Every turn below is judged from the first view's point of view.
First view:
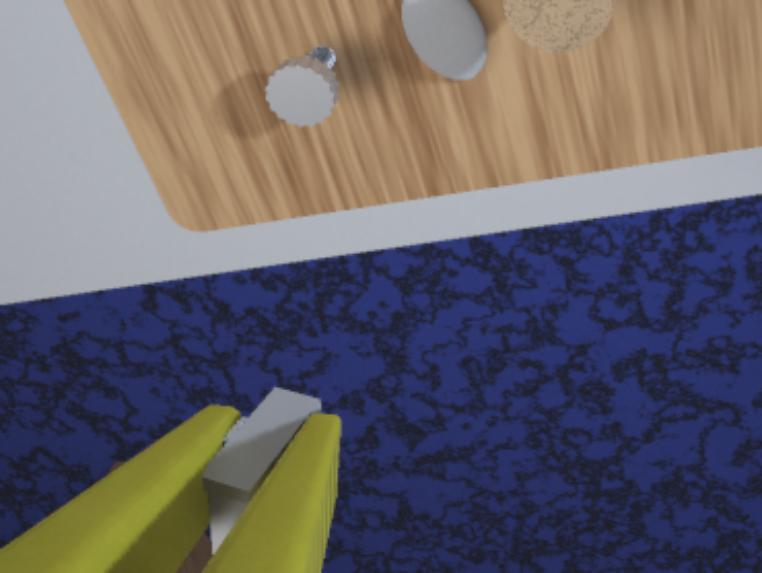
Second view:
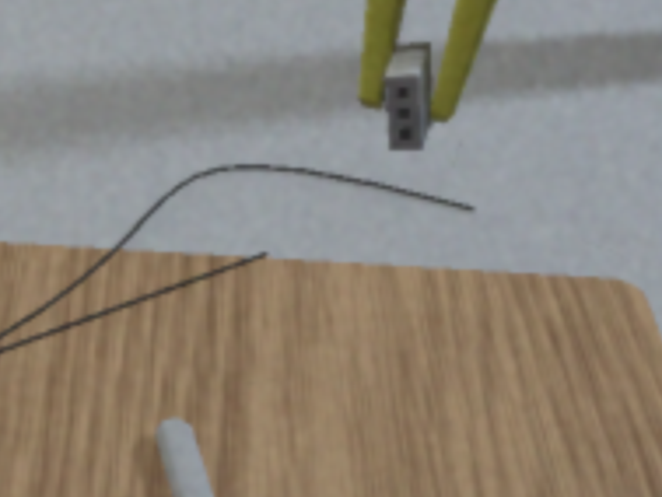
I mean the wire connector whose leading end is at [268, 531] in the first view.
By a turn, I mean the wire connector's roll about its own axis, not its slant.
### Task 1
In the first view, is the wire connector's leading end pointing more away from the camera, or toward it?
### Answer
away

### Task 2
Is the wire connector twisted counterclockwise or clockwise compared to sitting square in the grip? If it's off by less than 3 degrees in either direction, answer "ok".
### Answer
clockwise

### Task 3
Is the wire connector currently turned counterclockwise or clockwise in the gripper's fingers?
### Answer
clockwise
